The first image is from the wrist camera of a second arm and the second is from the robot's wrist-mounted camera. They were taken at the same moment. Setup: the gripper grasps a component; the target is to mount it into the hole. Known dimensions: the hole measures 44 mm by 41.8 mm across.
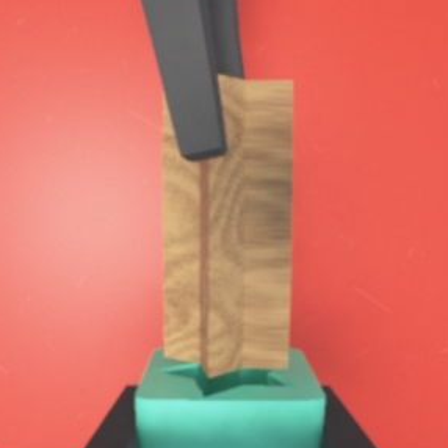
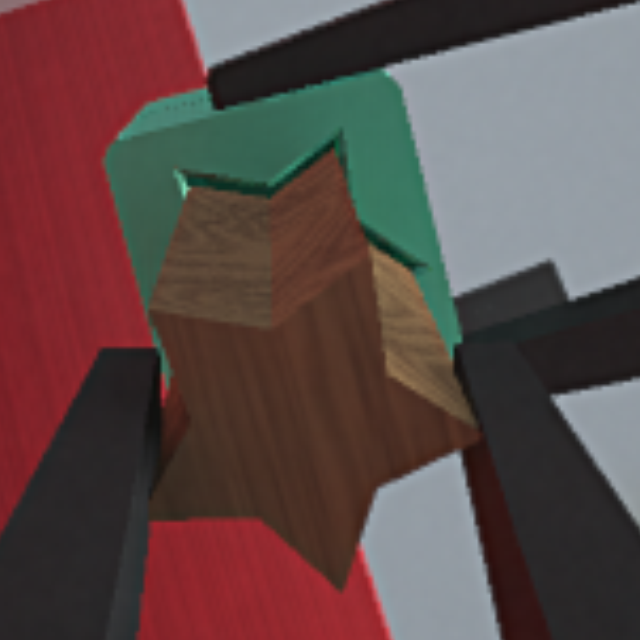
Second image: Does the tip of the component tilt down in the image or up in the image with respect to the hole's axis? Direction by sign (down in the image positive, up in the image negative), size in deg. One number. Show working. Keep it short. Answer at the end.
Tip at [286, 264]
50 mm back along its center line: [292, 344]
If it were straight, that would be at [291, 342]
The difference has a component of 1.3 px down in the image
At about 7.19 px/mm, that's 1.3 / 7.19 = 0.2 mm
Its tail end leans asin(0.2 / 50) = 0° that way
Final answer: 0
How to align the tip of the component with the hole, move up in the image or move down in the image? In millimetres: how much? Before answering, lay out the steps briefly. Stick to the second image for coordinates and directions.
Tip at [286, 264], hole at [287, 260]
Gap along the axis ≈ 4.7 mm
Pushed straight in, it lands at [286, 259]
Its miss has a component of 1.4 px up in the image
Scale that way ≈ 5.71 px/mm
Offset = 1.4 / 5.71 = 0.2 mm
Final answer: Down, 0.2 mm
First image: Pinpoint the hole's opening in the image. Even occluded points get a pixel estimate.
[229, 370]
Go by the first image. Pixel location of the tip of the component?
[230, 357]
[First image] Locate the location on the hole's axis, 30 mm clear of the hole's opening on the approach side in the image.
[230, 279]
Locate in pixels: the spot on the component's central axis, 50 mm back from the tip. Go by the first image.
[231, 199]
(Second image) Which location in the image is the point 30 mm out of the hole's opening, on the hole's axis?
[289, 301]
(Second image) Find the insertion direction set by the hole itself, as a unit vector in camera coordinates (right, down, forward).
[-0.01, -0.11, 0.99]
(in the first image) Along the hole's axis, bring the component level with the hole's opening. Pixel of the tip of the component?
[229, 370]
